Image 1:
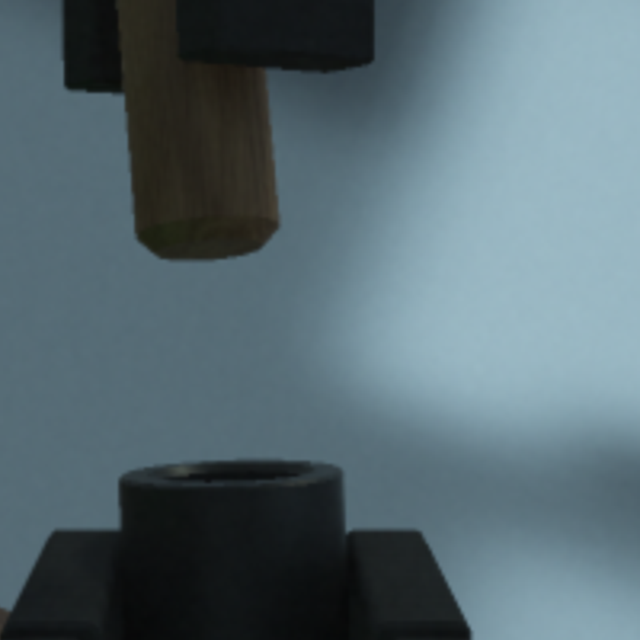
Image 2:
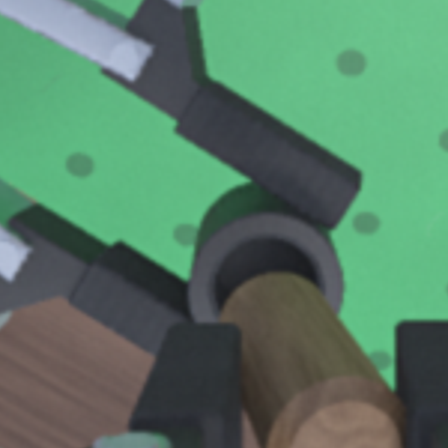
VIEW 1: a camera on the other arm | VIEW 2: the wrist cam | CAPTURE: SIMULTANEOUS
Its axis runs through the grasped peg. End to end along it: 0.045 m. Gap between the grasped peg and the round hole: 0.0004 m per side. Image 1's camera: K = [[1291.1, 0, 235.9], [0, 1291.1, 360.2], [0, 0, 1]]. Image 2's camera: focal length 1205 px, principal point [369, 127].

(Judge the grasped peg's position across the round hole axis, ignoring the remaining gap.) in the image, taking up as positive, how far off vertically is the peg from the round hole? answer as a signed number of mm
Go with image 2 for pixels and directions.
+2 mm
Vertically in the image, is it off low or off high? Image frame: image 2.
High
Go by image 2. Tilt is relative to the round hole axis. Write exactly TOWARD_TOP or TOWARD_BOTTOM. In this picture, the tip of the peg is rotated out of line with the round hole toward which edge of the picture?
TOWARD_TOP
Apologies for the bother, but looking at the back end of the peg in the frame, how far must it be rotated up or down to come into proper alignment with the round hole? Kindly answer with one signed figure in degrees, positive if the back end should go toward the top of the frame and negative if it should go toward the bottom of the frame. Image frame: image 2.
+1.6°
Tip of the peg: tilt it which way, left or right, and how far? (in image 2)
8.4° to the right
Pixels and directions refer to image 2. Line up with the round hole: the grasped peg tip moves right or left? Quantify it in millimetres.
0 mm
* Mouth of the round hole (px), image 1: [231, 471]
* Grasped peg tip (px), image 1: [209, 250]
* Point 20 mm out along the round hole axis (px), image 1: [225, 291]
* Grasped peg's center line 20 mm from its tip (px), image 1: [194, 75]
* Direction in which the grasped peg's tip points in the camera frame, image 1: [0.09, 0.99, -0.11]
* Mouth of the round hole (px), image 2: [266, 289]
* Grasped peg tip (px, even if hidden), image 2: [273, 324]
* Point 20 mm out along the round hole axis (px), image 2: [269, 326]
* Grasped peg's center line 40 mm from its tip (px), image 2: [336, 439]
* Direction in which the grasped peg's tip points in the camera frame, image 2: [-0.25, -0.15, 0.96]
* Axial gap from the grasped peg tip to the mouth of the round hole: 25 mm
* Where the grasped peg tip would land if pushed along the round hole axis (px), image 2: [269, 279]
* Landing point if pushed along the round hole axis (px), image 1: [216, 472]
